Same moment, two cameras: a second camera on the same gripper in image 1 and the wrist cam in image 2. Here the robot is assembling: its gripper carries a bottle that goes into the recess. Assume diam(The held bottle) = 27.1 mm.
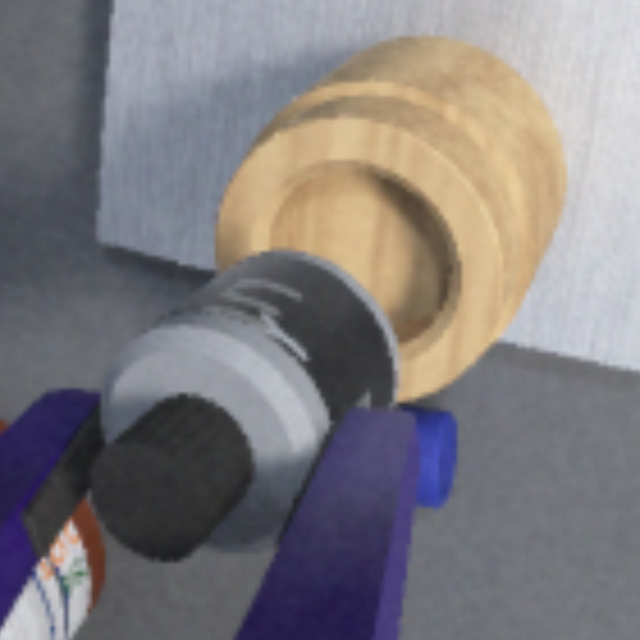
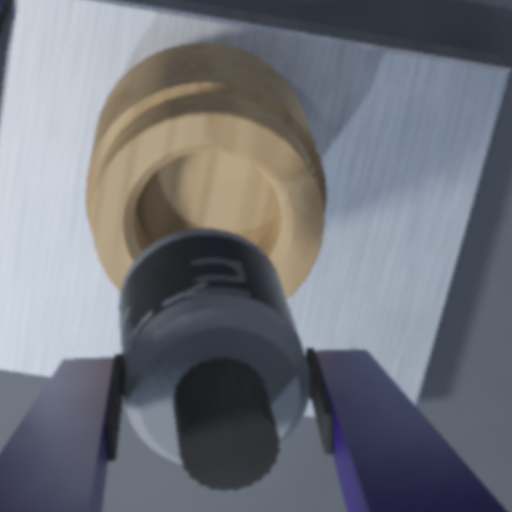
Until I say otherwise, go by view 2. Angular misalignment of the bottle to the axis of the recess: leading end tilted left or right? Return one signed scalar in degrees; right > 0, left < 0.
-4
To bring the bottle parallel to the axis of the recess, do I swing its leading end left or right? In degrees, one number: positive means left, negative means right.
-4
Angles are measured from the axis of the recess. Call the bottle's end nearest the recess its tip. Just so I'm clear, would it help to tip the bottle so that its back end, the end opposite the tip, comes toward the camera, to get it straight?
Yes
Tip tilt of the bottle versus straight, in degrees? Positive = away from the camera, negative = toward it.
-3°
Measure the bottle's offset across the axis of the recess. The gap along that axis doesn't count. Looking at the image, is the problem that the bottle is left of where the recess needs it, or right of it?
It's left of it.
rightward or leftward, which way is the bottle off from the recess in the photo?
leftward
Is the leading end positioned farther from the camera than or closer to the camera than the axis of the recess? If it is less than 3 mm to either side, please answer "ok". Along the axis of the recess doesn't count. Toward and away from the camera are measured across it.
ok
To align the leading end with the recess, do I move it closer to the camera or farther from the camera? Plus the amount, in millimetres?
0.5 mm closer
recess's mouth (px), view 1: [354, 267]
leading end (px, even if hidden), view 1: [304, 348]
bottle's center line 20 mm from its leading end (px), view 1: [236, 414]
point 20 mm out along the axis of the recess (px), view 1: [310, 323]
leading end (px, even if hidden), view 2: [199, 296]
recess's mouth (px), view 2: [208, 225]
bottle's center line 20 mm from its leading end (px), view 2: [212, 361]
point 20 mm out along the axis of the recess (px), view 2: [211, 270]
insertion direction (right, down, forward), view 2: [-0.01, -0.33, 0.94]
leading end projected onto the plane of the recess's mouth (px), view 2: [195, 228]
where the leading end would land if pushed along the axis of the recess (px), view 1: [369, 263]
